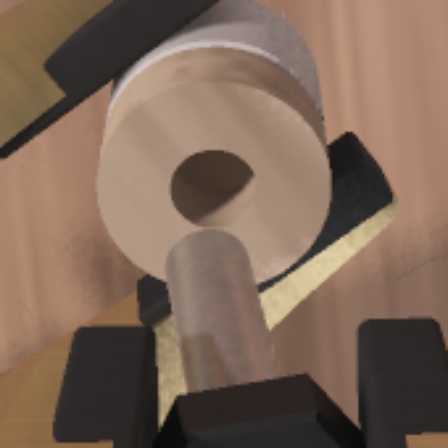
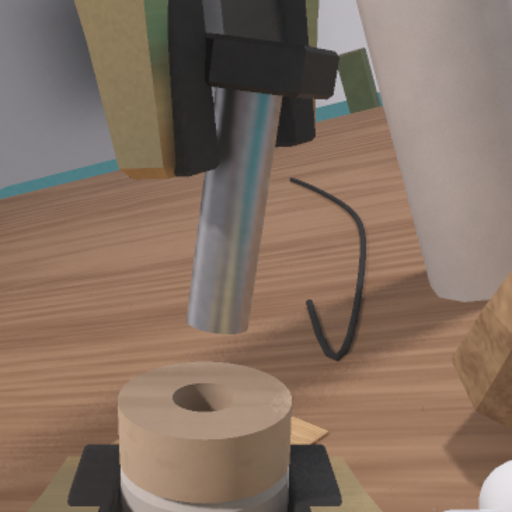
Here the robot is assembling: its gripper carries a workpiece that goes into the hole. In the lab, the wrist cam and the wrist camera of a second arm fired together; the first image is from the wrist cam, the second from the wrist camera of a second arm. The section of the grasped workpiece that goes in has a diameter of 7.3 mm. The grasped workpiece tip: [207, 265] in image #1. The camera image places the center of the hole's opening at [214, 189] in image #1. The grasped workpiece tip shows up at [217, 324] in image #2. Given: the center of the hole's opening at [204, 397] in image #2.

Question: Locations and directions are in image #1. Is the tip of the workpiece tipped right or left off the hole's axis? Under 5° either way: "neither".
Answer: left
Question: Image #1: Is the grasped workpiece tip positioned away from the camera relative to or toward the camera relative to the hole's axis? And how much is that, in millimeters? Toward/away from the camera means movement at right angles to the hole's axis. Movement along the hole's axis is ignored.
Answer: away, 2.1 mm
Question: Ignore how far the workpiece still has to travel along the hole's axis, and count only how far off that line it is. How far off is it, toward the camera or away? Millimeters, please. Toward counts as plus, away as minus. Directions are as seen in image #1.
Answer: -2.1 mm
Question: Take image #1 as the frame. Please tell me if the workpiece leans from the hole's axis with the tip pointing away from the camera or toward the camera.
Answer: toward
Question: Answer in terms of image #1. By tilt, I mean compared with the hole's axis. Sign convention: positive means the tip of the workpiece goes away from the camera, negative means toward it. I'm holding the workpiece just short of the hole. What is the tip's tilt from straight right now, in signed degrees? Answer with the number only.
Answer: -3
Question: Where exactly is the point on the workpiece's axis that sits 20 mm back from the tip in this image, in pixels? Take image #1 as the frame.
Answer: [239, 410]
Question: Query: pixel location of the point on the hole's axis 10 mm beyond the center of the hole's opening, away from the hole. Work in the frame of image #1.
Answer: [212, 242]
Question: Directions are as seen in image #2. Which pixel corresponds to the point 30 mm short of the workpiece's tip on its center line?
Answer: [253, 57]
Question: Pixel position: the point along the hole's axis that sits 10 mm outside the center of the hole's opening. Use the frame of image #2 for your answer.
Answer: [204, 321]
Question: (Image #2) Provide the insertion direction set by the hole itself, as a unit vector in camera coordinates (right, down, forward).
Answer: [0.00, 0.93, 0.36]
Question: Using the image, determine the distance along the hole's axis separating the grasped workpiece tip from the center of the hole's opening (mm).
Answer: 10.3 mm
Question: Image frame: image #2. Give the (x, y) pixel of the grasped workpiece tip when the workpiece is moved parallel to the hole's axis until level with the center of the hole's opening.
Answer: [216, 403]
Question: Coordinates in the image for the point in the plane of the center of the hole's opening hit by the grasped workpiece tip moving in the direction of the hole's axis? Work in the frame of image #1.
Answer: [208, 210]
